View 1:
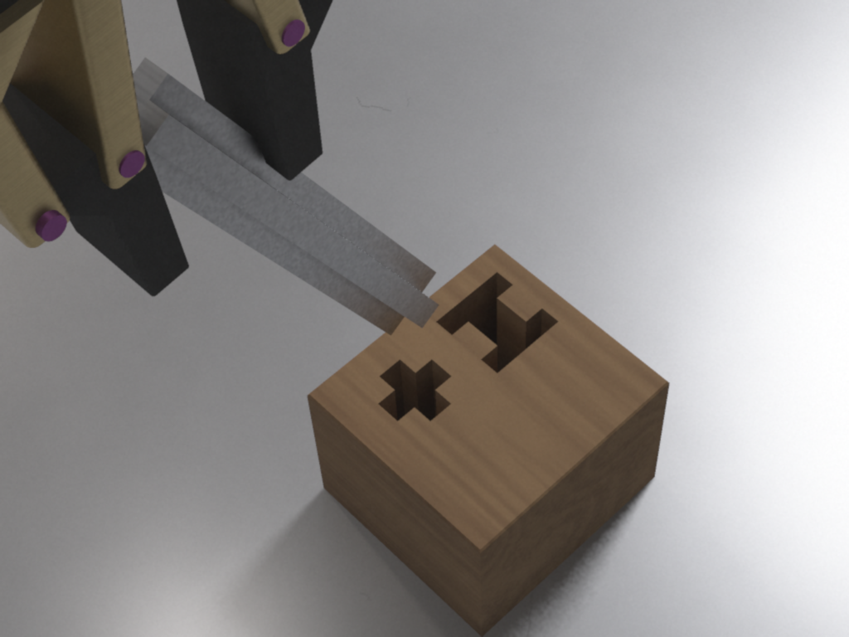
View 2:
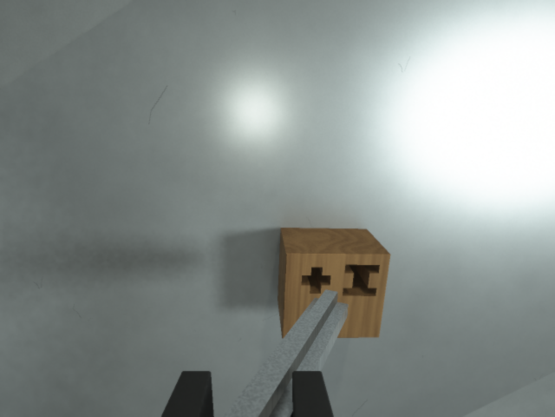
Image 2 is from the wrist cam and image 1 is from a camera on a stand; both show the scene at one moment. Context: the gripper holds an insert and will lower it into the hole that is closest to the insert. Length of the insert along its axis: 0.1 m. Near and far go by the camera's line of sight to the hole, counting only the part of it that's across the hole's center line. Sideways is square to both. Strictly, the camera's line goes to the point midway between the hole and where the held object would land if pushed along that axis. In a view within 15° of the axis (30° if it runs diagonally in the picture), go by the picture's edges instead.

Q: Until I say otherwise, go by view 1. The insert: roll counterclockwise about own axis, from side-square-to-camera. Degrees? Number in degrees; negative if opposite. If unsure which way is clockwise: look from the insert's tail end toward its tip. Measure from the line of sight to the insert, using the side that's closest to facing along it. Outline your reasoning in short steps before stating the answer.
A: Across its tip, its midline runs from (381, 328) to (426, 265)
Square to the camera, that would run from (382, 328) to (425, 264)
So it's rolled about 2° clockwise
Answer: -2
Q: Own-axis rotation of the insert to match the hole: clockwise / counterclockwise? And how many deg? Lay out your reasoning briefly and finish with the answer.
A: Across its tip, its midline runs from (381, 328) to (426, 265)
Matched to the hole, that would run from (380, 327) to (427, 266)
So it's rolled about 2° counterclockwise
Answer: Clockwise, 2°
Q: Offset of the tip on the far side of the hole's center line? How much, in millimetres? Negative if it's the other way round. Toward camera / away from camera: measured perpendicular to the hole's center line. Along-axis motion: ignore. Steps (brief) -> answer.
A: View 1: tip at (403, 296), hole at (414, 389)
View 2: tip at (330, 306), hole at (316, 280)
Let g be the gap along the axis, d the offset away from view 1's camera, and s the offset to the right in view 1
s ≈ -0.8 mm
In view 1 it looks 19.5 mm out along the axis: 0.53 g + 0.85 d = 19.5
In view 2 it looks 13.8 mm out along the axis: 0.5 g - 0.42 d + 0.76 s = 13.8
Solving: g = 31.6 mm, d = 3.3 mm
Answer: 3.3
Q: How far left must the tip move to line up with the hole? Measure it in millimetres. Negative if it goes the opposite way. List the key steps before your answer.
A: Tip at (403, 296), hole at (414, 389)
Gap along the axis ≈ 31.7 mm
Pushed straight in, it lands at (410, 378)
Its miss has a component of 3.4 px left
Scale that way ≈ 4.47 px/mm
Offset = 3.4 / 4.47 = 0.8 mm
Answer: -0.8
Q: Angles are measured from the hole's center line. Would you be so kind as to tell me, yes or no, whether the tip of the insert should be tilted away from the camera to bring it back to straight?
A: No
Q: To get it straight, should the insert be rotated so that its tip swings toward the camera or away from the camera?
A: Toward the camera
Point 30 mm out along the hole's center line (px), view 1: (408, 313)
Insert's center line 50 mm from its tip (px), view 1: (284, 214)
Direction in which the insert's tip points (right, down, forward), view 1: [0.43, 0.29, 0.86]
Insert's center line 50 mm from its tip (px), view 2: (294, 365)
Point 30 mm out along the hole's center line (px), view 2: (326, 310)
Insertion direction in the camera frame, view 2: [-0.06, -0.28, 0.96]
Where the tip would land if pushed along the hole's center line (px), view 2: (319, 275)
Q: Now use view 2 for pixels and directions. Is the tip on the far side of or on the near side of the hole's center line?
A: Near side
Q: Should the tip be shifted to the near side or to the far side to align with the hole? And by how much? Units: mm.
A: Far side, 2.2 mm
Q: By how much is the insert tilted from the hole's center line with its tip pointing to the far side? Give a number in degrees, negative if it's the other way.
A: 16
